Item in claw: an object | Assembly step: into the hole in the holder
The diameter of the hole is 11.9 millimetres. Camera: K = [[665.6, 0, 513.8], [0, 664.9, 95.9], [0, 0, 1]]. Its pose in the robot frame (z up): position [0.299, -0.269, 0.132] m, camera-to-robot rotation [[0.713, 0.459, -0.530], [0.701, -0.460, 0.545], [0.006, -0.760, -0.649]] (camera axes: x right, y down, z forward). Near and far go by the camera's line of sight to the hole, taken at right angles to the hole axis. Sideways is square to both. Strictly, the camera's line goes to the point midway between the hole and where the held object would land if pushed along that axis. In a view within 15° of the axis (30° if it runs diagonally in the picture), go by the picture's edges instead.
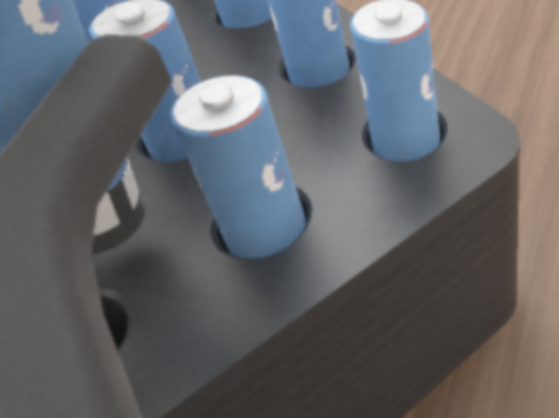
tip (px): (98, 222)
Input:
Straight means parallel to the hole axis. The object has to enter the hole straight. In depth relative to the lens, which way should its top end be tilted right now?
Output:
Away from the lens
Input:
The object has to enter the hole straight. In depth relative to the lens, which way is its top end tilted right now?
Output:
Toward the lens
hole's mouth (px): (69, 337)
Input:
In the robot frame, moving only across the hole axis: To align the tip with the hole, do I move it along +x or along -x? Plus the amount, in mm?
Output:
8.9 mm +x
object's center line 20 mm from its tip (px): (47, 103)
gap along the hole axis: 5.6 mm
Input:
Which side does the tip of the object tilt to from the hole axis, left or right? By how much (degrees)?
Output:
5 degrees left
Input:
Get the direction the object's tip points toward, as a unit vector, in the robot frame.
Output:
[-0.10, -0.09, -0.99]
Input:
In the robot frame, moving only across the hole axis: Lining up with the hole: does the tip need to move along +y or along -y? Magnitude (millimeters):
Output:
8.6 mm -y
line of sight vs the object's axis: 43 degrees
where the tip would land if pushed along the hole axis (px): (115, 249)
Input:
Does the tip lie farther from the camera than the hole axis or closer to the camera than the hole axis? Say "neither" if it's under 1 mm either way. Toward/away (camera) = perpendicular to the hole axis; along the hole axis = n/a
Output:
farther
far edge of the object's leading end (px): (80, 198)
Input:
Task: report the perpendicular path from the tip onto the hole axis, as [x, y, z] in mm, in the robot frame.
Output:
[8.9, -8.6, 0.0]
